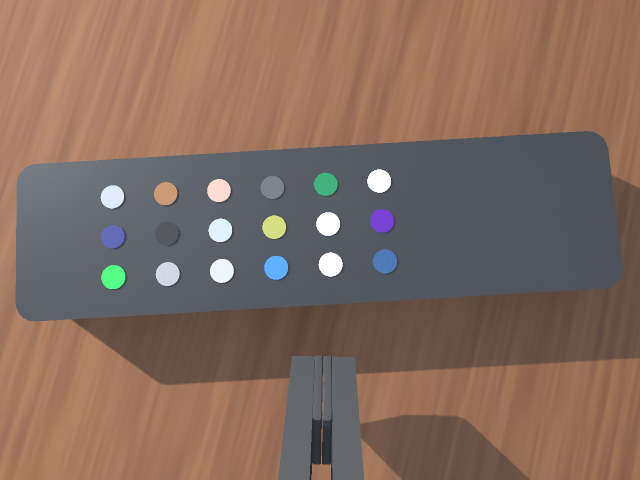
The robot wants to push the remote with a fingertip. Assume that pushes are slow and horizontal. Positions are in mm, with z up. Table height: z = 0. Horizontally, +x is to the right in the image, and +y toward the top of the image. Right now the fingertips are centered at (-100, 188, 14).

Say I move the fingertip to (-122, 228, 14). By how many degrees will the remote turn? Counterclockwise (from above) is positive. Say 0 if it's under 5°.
-16
